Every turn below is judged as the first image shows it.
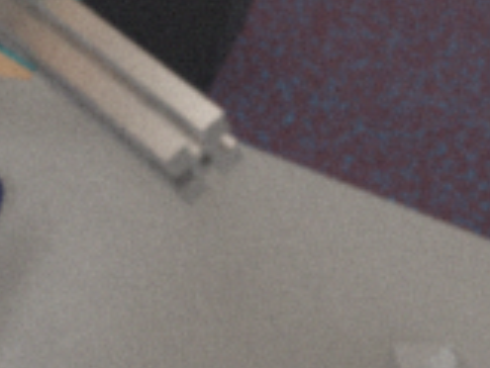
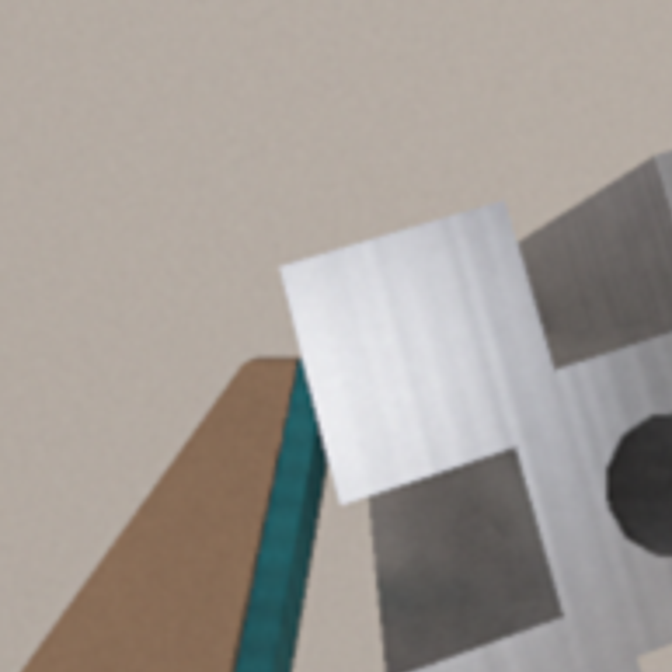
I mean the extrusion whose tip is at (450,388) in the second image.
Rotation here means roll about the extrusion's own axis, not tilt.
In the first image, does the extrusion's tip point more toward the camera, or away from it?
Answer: Toward

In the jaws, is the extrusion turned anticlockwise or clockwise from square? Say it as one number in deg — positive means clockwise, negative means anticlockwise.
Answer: 18

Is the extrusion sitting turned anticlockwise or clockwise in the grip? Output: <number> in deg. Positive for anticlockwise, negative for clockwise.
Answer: -18
